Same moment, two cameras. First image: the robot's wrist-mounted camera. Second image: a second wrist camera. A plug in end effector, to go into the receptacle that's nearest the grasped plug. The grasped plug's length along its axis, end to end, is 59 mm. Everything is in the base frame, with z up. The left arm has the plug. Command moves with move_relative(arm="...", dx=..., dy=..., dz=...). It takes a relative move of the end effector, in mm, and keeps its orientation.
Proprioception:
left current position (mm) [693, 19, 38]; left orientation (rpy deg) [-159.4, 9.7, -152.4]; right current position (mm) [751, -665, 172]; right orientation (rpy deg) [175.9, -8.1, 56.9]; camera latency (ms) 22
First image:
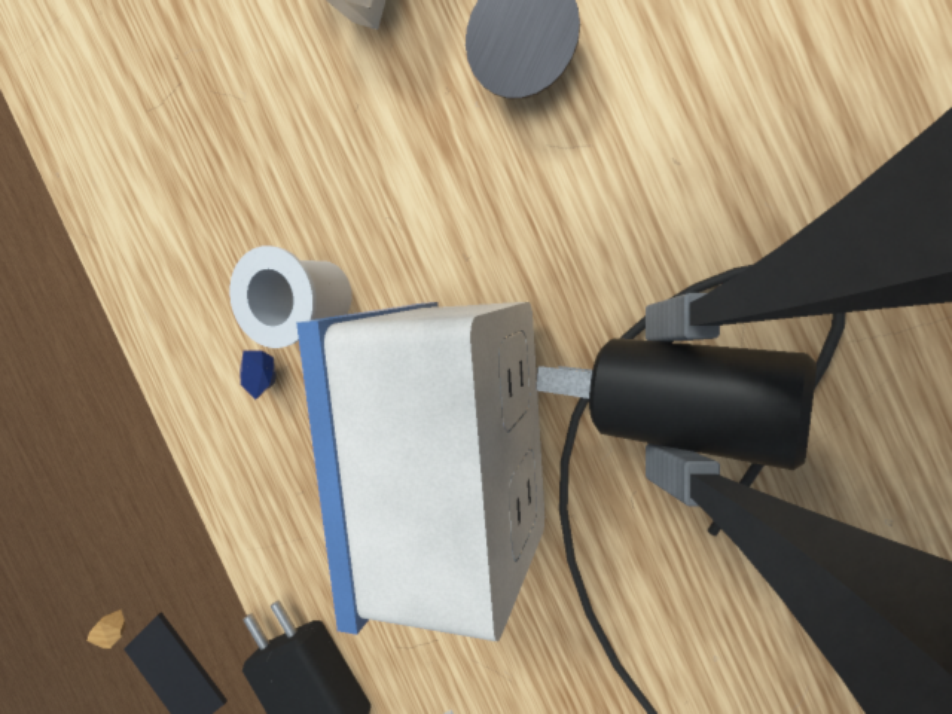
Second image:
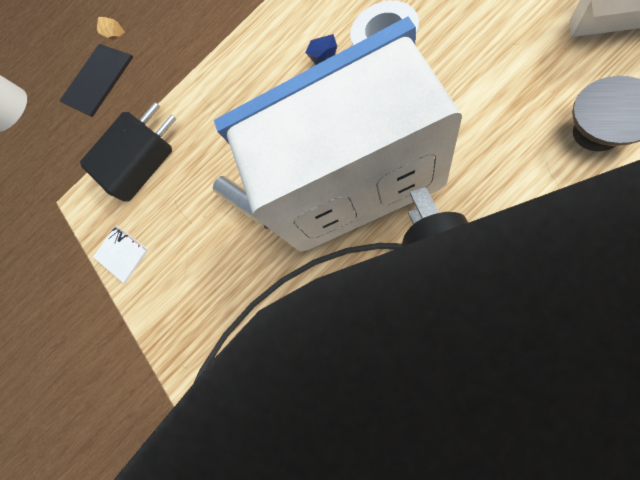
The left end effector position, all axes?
[693, 19, 38]
